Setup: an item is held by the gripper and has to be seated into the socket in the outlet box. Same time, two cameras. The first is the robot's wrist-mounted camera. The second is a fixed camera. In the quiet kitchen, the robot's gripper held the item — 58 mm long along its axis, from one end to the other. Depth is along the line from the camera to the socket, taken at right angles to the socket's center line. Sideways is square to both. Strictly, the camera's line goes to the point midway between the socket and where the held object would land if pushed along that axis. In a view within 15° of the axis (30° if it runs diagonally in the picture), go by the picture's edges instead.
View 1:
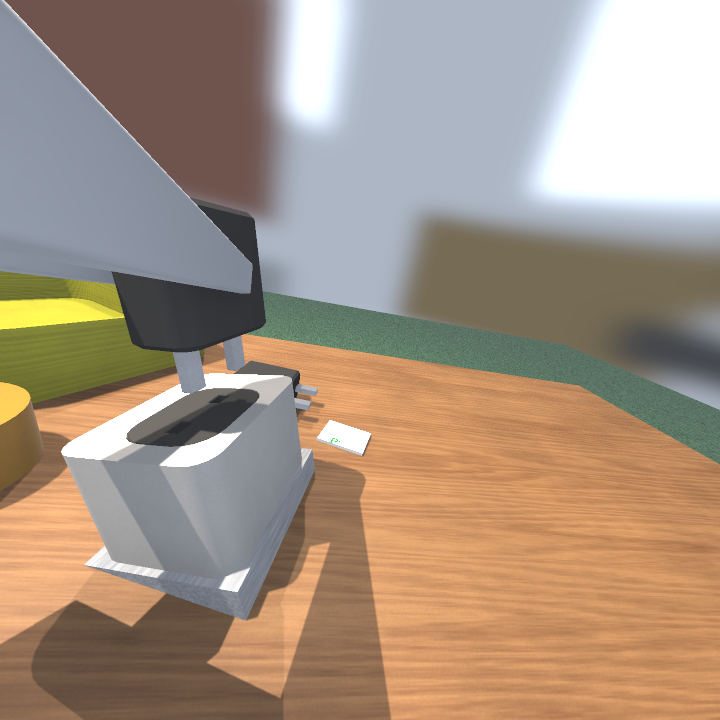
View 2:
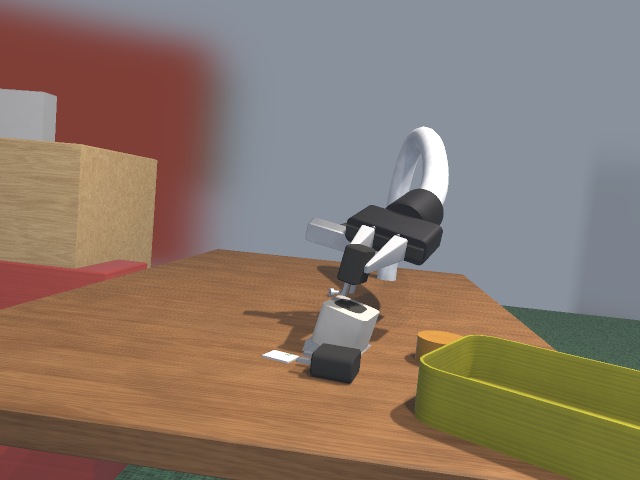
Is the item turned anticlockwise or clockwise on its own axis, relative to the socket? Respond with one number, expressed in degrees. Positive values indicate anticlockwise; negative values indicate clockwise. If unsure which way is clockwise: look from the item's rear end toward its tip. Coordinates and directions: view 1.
-5
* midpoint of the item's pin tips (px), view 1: [217, 378]
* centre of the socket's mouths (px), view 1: [201, 411]
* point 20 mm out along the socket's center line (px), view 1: [188, 362]
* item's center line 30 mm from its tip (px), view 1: [202, 297]
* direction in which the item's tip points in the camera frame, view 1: [0.00, 0.94, 0.34]
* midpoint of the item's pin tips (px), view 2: [347, 294]
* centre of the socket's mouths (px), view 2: [350, 305]
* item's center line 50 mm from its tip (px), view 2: [359, 253]
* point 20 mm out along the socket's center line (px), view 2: [356, 289]
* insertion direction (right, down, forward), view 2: [-0.30, 0.94, 0.16]
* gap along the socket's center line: 0.0124 m
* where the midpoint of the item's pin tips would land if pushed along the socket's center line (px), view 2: [344, 304]
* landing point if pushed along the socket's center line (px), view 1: [224, 407]
